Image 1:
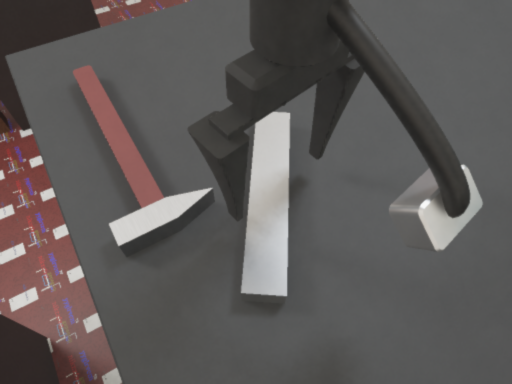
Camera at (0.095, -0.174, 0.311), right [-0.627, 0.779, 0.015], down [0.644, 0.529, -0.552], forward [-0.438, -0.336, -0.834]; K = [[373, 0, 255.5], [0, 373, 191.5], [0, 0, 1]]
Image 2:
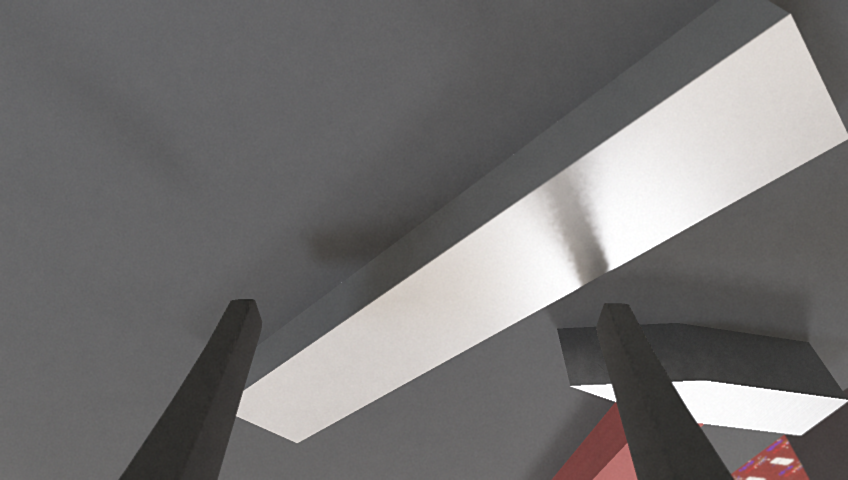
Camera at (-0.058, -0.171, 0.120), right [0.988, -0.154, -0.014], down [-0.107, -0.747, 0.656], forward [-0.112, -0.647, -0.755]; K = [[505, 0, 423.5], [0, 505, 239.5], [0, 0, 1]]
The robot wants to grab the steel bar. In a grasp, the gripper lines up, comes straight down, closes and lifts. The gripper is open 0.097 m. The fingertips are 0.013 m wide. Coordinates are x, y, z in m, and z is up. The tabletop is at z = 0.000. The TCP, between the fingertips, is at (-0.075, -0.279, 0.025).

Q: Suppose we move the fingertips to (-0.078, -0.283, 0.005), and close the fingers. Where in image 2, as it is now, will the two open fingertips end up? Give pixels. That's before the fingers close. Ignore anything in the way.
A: (272, 272) and (575, 275)

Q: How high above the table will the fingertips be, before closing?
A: 0.005 m

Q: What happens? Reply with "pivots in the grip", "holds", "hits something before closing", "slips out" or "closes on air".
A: slips out
